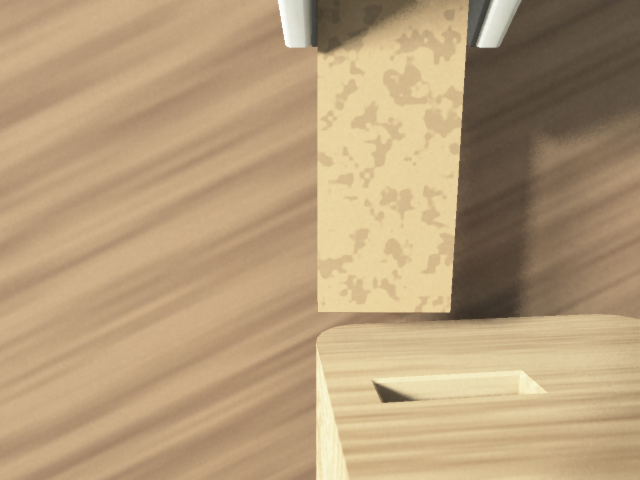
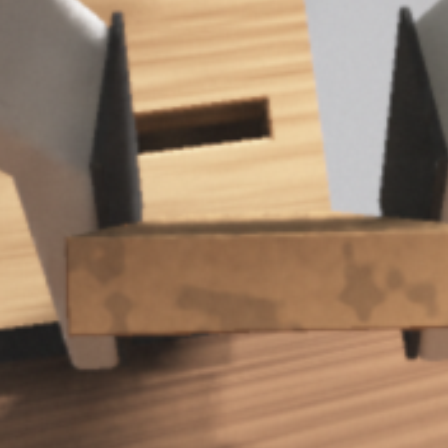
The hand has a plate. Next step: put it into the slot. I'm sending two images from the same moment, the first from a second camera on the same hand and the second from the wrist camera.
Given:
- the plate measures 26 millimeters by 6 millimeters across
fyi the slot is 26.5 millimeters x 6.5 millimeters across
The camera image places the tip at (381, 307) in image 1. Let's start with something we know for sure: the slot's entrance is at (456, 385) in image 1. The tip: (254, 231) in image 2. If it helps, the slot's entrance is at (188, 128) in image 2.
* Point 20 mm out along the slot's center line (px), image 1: (463, 270)
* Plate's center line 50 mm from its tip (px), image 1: (389, 45)
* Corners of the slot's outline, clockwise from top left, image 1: (374, 380), (520, 372), (542, 391), (384, 400)
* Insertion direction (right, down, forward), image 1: [0.00, 0.98, 0.19]
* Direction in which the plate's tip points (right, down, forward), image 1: [0.00, 0.98, 0.20]
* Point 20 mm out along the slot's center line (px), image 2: (182, 119)
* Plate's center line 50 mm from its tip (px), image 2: (262, 245)
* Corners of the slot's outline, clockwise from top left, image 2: (107, 119), (265, 99), (270, 138), (112, 158)
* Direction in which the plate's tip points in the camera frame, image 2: [-0.02, -0.01, 1.00]
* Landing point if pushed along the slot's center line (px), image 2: (253, 230)
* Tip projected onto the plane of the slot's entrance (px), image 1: (380, 342)
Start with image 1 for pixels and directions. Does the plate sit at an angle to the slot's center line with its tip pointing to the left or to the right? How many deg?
0 deg
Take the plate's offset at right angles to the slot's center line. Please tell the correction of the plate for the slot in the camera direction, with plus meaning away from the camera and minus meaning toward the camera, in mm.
-14 mm
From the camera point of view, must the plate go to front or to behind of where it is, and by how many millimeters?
To front, 14 mm
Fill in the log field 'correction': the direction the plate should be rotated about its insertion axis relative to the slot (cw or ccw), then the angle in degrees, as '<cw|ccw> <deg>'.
ccw 6
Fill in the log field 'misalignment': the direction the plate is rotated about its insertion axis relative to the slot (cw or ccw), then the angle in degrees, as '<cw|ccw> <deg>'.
cw 6
